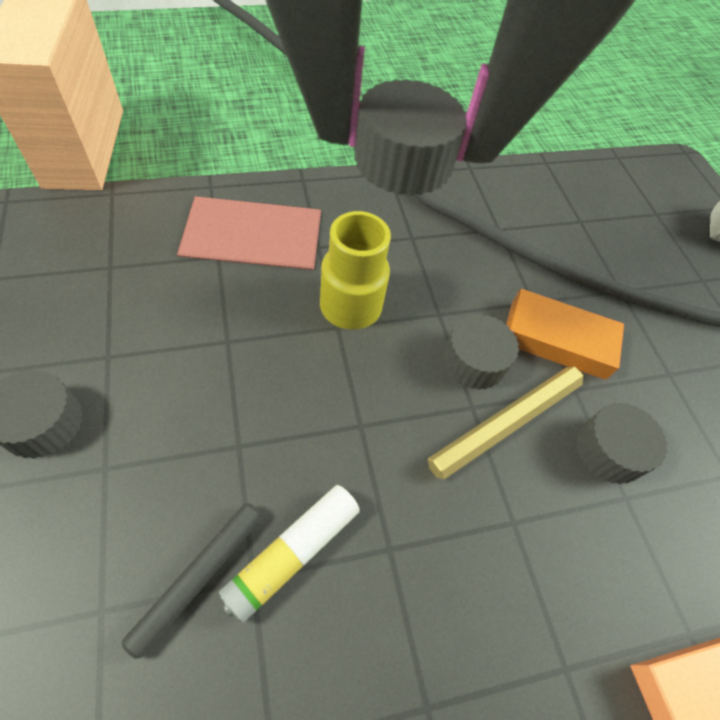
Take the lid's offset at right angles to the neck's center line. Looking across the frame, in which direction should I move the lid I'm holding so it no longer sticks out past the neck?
To the left.

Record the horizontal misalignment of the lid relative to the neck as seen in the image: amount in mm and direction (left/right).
8.6 mm right

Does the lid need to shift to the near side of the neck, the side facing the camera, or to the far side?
far

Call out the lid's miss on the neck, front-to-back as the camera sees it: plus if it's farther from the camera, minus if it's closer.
-14.7 mm

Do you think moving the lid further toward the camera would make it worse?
Yes
